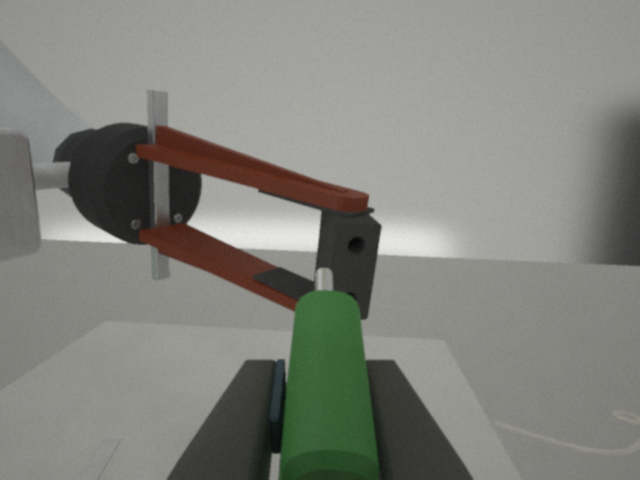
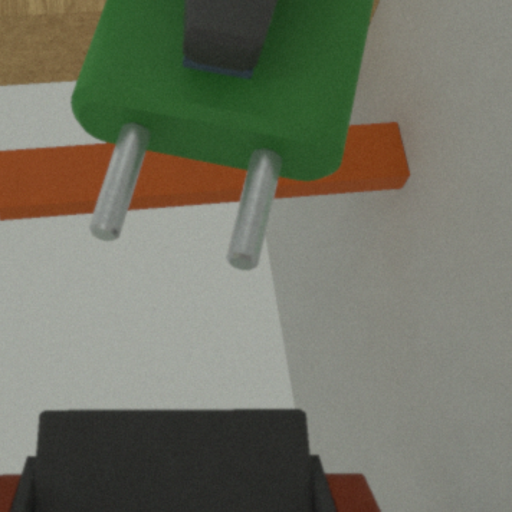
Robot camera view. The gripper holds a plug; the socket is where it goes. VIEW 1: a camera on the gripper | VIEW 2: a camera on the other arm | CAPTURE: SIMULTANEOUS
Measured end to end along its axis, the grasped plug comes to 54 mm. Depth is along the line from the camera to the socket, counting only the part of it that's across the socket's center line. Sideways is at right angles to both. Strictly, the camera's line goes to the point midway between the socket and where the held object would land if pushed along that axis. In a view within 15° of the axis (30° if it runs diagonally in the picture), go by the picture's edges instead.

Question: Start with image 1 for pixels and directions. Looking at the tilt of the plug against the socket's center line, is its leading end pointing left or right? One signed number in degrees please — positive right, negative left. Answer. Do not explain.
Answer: 15
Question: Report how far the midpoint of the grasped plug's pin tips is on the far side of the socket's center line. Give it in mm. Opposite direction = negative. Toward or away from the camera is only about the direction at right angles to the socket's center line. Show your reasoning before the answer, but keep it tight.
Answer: Image 1: leading end at [319, 301], socket at [353, 273]
Image 2: leading end at [171, 249], socket at [172, 435]
Let g be the gap along the axis, d the offset away from image 1's camera, and s the offset to the right in image 1
s ≈ -12.5 mm
In image 1 it looks 1.3 mm out along the axis: 0.47 g + 0.88 d + 0.09 s = 1.3
In image 2 it looks 24.3 mm out along the axis: 0.89 g - 0.25 d - 0.39 s = 24.3
Solving: g = 19.7 mm, d = -7.7 mm
Answer: -7.7
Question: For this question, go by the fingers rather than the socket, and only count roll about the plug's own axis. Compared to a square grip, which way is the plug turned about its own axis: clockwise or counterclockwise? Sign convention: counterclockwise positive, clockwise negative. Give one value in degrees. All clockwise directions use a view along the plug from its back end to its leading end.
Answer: -7
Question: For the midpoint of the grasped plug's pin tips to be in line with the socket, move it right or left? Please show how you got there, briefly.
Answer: Leading end at [319, 301], socket at [353, 273]
Gap along the axis ≈ 19.7 mm
Pushed straight in, it lands at [307, 272]
Its miss has a component of 39.4 px left
Scale that way ≈ 3.14 px/mm
Offset = 39.4 / 3.14 = 12.5 mm
Answer: Right
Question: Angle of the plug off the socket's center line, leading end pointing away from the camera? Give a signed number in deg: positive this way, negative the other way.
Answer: -7
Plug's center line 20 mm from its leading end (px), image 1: [319, 360]
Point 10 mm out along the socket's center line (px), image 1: [361, 287]
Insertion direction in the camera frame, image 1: [-0.19, -0.32, 0.93]
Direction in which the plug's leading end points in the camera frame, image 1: [0.00, -0.53, 0.85]
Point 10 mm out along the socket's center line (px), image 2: [172, 369]
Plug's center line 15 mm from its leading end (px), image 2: [197, 157]
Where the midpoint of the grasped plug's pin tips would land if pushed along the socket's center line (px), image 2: [172, 378]
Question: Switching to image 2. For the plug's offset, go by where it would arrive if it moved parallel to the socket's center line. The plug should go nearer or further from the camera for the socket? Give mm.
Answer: Further, 14.8 mm.
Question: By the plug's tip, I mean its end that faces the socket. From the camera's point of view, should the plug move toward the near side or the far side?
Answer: Toward the far side.
